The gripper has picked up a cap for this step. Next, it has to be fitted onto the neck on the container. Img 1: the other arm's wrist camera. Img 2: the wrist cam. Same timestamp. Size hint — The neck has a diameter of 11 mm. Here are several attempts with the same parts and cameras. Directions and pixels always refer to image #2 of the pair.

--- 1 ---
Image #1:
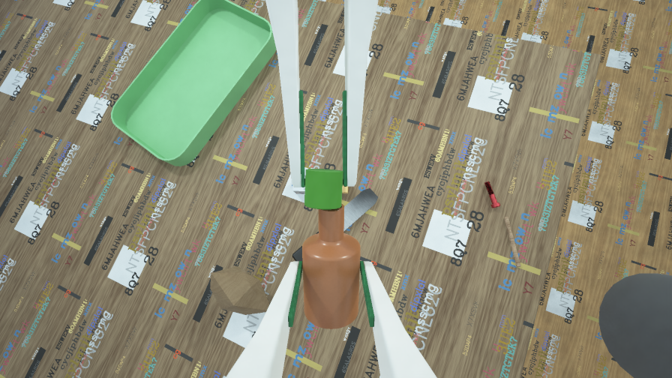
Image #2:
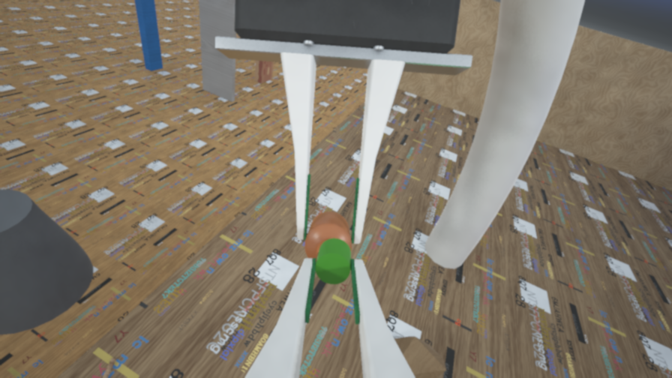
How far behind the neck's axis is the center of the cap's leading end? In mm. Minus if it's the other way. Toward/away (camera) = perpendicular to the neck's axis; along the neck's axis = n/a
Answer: -4

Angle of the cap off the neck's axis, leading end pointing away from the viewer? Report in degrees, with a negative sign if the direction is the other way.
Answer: -10
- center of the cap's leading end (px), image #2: (335, 252)
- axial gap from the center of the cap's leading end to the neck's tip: 2 mm

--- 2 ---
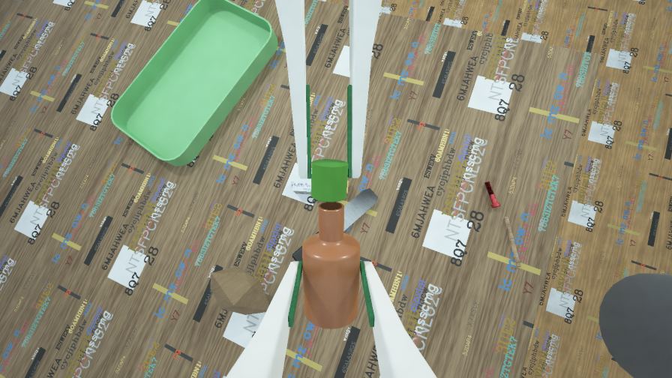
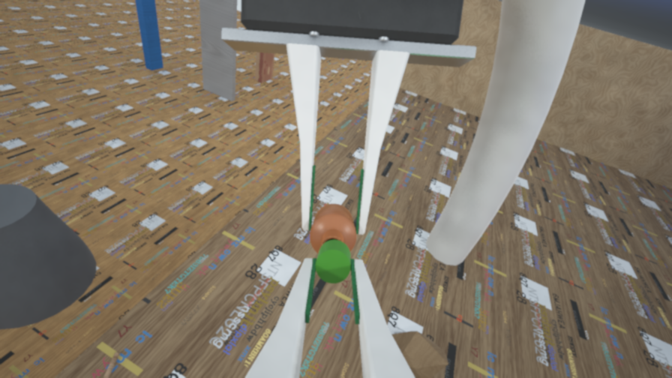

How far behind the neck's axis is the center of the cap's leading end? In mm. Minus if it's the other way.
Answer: 3

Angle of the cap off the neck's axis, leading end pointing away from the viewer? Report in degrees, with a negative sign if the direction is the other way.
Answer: -1
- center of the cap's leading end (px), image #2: (334, 254)
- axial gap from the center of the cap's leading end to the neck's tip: 3 mm

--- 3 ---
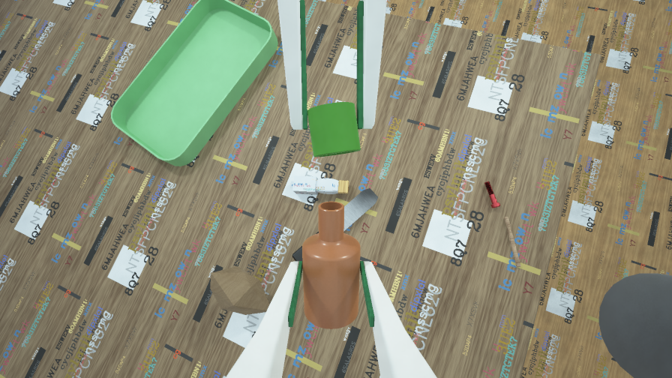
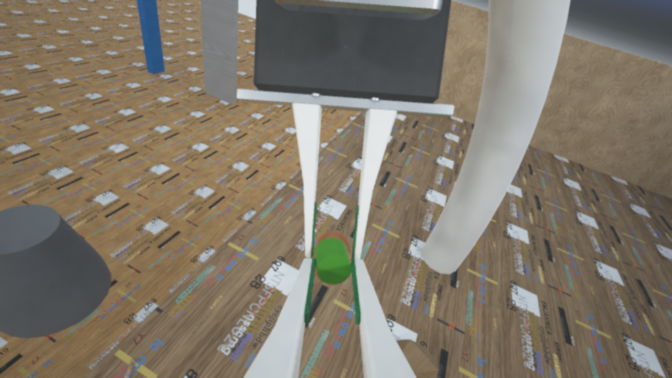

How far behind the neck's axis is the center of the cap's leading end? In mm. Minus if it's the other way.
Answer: -24

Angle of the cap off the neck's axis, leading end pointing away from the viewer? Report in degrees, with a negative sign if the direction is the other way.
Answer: -15
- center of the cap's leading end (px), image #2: (330, 251)
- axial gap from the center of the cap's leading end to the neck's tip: 27 mm

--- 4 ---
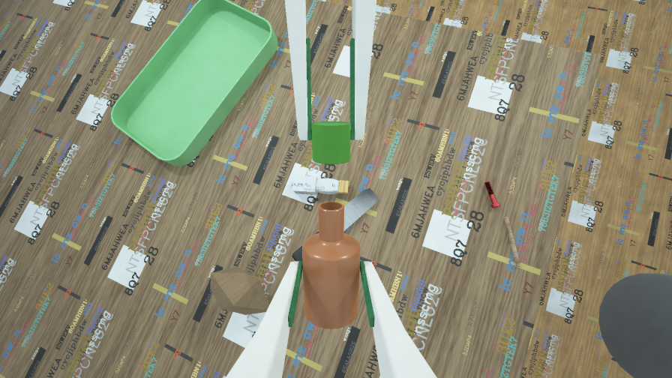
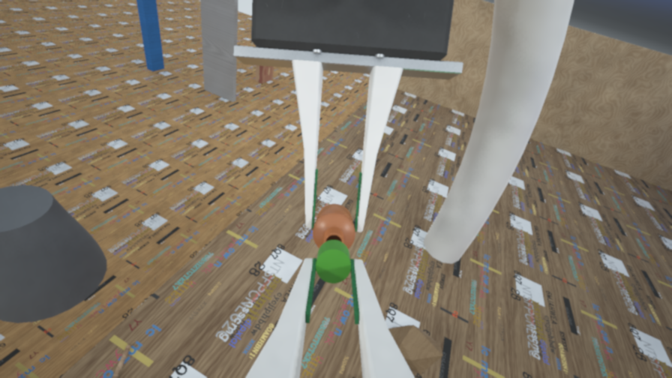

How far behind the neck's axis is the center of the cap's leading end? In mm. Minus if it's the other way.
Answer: 0

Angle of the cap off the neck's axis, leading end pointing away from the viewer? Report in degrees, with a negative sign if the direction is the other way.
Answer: 0
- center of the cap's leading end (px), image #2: (333, 255)
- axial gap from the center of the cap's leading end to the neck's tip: 20 mm
